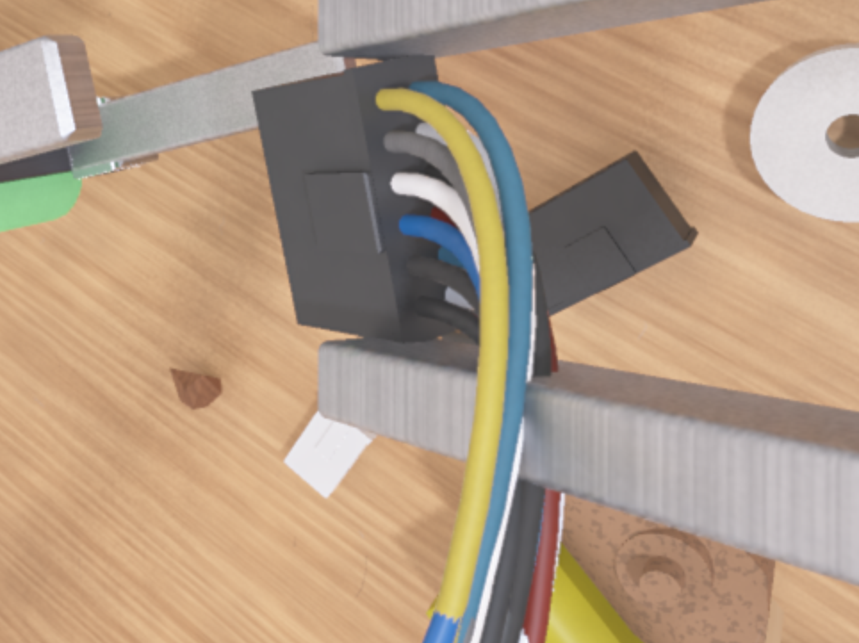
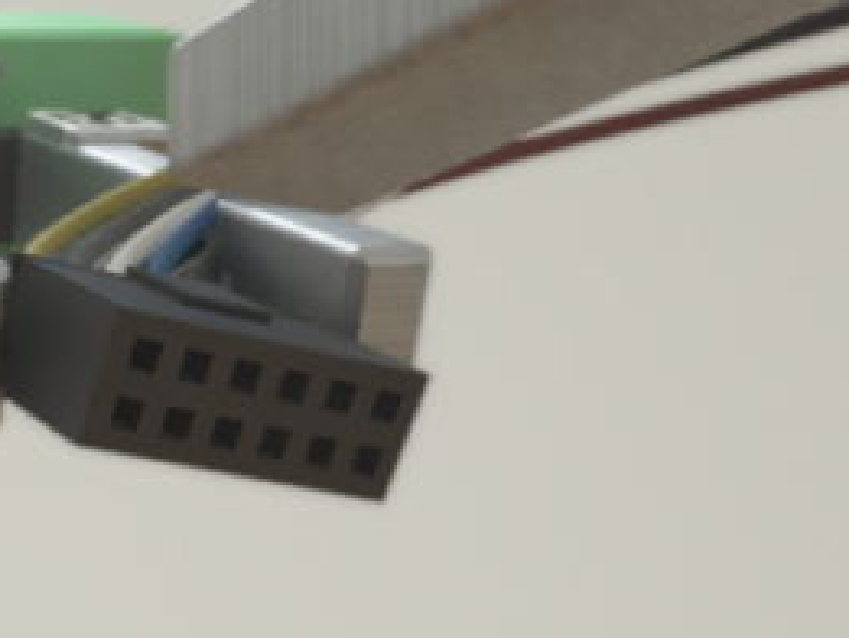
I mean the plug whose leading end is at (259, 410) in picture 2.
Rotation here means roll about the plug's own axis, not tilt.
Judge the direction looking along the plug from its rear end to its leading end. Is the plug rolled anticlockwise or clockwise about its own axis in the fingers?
Anticlockwise
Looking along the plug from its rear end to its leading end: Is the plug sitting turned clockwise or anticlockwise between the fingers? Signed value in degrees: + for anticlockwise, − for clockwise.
+13.3
